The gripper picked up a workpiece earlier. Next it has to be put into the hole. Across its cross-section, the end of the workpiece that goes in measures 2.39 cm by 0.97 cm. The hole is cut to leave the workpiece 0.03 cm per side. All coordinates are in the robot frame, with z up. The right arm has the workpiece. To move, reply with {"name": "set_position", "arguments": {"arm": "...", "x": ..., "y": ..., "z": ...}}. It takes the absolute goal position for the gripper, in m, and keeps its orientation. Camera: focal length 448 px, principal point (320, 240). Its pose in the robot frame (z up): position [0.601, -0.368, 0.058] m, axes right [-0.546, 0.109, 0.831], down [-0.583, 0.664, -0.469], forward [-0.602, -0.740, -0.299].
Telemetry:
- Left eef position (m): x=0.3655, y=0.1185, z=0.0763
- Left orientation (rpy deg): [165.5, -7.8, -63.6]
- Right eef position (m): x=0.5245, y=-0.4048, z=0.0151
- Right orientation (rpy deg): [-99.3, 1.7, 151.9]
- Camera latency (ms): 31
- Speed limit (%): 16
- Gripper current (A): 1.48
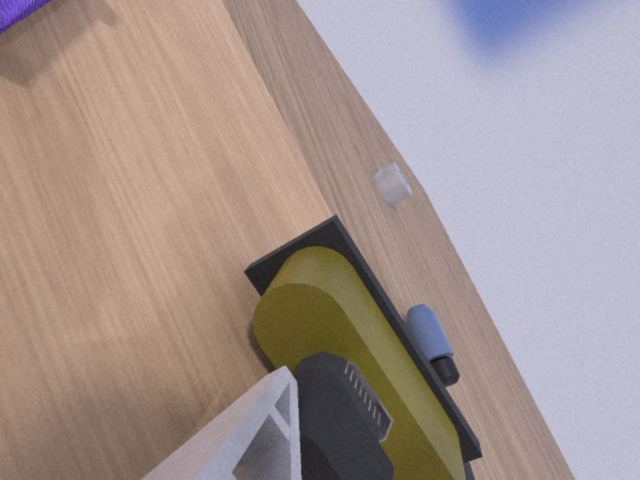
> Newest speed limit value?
16%

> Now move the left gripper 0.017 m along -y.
{"name": "set_position", "arguments": {"arm": "left", "x": 0.3655, "y": 0.1015, "z": 0.0763}}
